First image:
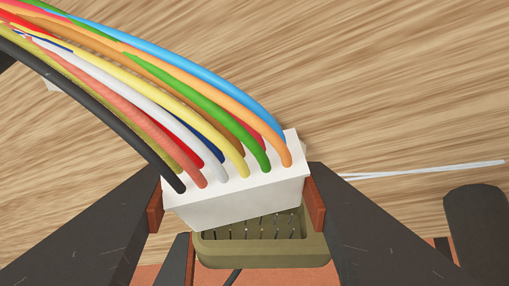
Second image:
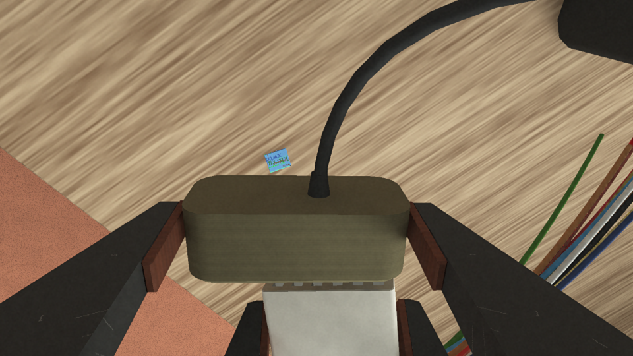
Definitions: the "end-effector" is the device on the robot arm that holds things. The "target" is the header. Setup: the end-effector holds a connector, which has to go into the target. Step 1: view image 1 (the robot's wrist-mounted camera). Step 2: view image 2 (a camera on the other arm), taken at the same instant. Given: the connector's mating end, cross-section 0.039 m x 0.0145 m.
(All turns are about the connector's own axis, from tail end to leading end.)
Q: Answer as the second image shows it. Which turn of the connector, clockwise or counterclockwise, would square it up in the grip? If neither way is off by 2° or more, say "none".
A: counterclockwise

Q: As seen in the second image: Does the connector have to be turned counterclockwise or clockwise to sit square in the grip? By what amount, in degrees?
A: 12° counterclockwise

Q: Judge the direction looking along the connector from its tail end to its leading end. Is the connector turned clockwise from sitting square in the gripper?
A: no
